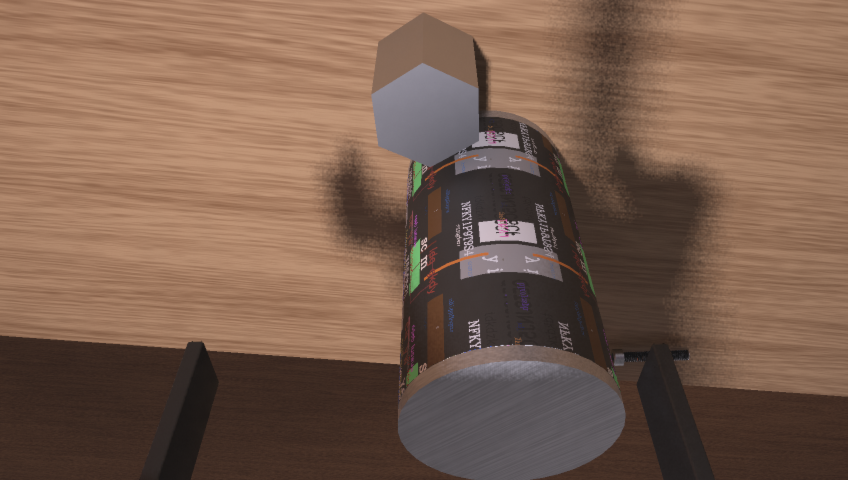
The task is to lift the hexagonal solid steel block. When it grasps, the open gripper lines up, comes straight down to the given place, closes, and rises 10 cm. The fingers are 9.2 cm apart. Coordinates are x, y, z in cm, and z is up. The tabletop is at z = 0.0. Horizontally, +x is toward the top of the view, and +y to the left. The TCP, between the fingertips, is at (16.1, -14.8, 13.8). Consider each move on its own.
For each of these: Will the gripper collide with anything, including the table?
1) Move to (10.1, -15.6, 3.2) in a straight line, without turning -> Yes.
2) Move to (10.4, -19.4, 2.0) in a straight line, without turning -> Yes.
